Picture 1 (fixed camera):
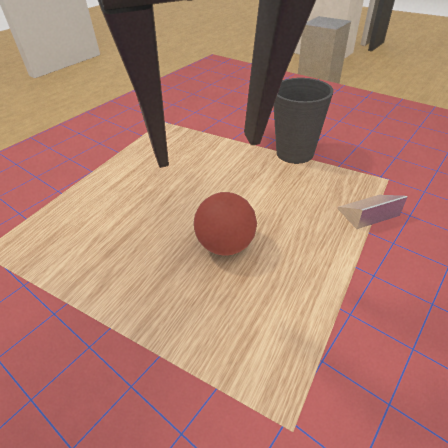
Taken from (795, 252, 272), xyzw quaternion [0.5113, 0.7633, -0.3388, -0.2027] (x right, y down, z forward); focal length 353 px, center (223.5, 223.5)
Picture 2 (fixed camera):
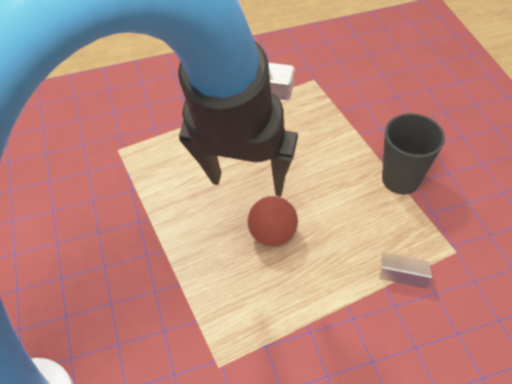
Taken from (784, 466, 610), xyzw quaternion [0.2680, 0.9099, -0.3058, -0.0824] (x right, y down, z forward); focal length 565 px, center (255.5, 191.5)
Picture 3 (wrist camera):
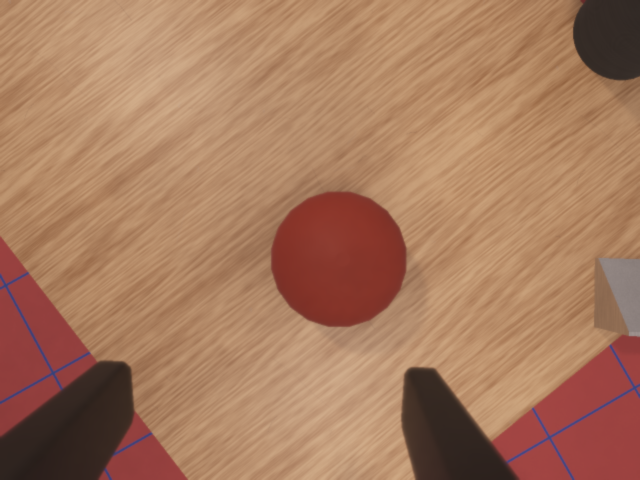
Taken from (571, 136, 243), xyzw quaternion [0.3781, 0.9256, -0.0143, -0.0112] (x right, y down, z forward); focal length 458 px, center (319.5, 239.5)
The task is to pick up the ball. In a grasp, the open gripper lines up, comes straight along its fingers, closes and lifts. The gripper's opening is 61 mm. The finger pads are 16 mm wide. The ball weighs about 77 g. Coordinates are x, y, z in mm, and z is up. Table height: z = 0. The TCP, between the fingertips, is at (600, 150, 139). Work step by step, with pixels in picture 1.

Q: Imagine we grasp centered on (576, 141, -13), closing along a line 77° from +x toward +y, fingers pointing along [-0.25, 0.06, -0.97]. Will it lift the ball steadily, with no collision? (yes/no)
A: Open fingertips: (197, 248) and (243, 273)
Their height above the table: -13 mm
Way in: a finger hits the table at (239, 271).
Answer: no
